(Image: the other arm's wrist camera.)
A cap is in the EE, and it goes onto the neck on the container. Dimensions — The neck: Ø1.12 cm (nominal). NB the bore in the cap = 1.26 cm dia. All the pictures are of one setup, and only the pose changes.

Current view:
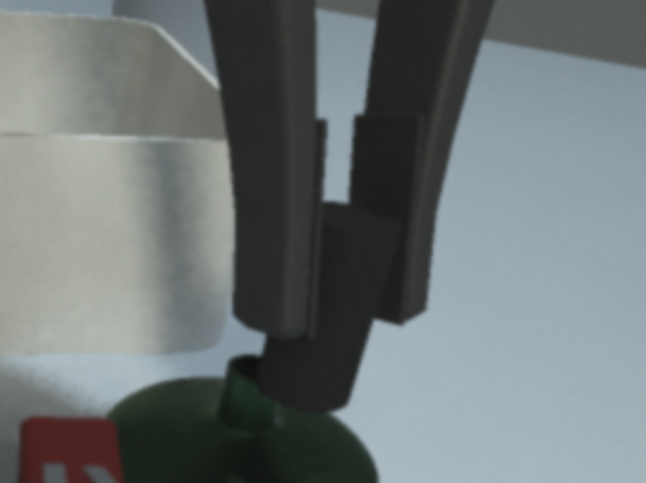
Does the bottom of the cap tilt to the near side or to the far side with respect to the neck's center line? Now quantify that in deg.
Near side, 5.8°
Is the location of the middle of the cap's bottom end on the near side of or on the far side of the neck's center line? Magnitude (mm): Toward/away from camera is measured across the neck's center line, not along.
Near side, 7 mm
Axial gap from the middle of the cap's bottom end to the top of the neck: 1 mm

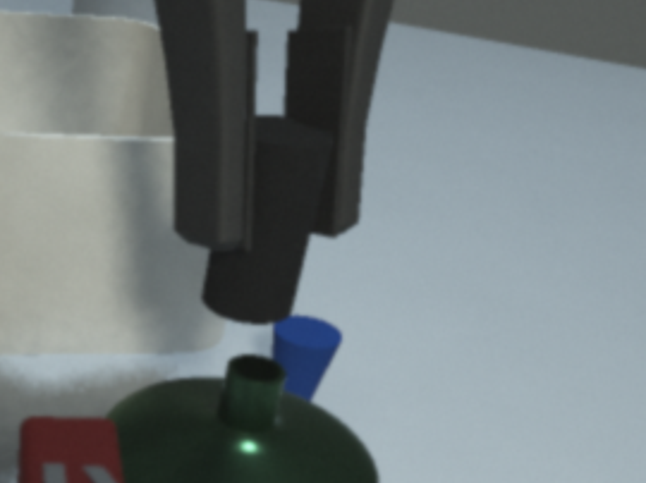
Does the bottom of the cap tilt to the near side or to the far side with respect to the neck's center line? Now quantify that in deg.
Far side, 0.5°
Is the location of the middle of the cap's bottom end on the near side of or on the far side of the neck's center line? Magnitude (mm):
Far side, 5 mm
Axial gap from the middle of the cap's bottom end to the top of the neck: 10 mm

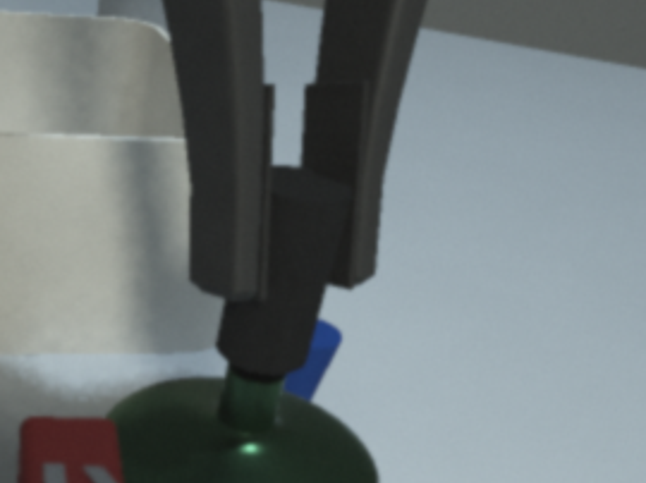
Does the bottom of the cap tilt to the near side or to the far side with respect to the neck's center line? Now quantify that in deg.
0.0°
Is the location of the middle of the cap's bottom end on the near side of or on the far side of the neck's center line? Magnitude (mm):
0 mm
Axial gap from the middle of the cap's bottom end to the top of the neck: 3 mm

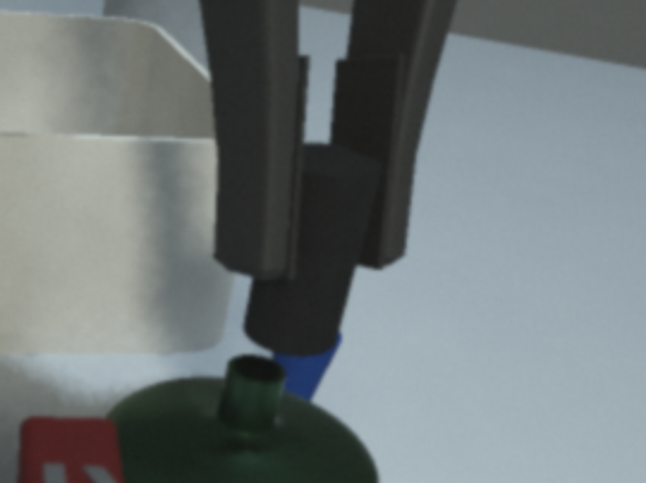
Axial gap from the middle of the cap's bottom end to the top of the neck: 8 mm

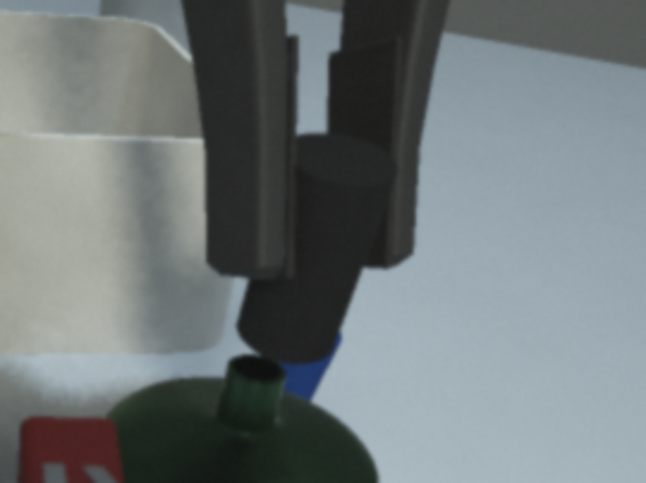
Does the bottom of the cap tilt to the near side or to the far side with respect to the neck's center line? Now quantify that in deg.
Far side, 6.9°
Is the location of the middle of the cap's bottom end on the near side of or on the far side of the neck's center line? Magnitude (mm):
Near side, 10 mm
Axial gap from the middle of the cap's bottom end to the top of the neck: 13 mm

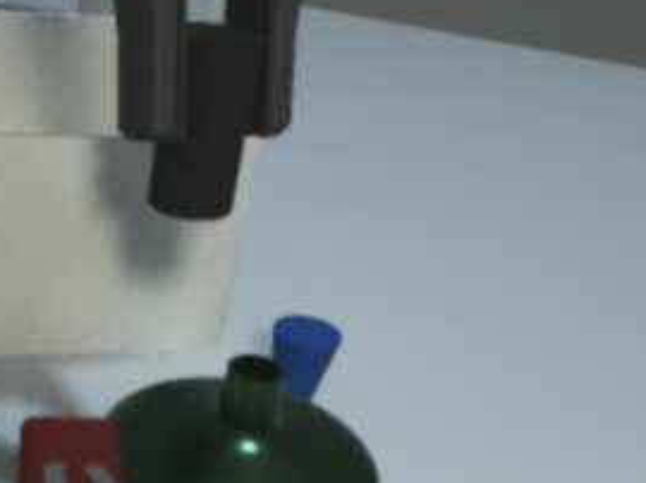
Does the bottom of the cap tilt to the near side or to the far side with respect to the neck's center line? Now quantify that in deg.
Near side, 0.2°
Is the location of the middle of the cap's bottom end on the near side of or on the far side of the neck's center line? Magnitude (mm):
Far side, 25 mm
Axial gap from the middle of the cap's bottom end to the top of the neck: 20 mm

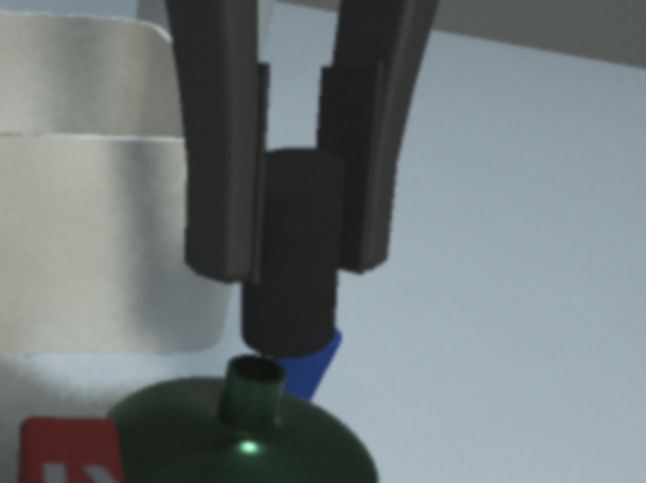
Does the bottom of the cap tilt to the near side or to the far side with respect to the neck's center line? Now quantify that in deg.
Far side, 8.4°
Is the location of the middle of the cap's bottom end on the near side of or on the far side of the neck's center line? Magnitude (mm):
Far side, 3 mm
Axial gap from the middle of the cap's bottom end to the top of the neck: 7 mm

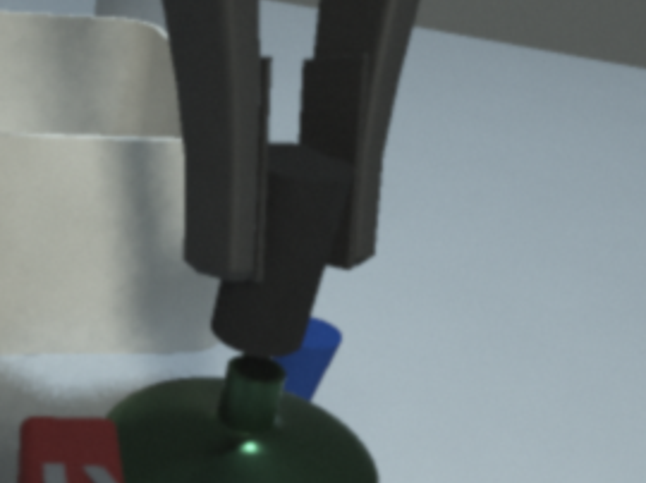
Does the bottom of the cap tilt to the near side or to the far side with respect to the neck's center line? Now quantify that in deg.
Far side, 1.9°
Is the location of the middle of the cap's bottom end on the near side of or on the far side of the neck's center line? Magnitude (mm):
Near side, 2 mm
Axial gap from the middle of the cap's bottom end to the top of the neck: 8 mm
